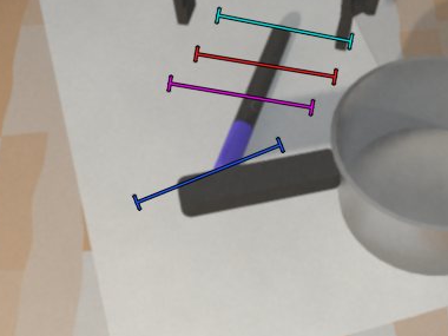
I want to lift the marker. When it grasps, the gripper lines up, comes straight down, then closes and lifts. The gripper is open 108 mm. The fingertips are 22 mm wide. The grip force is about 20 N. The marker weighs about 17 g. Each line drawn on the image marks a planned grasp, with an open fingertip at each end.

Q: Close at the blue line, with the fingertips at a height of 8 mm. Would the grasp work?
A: No.
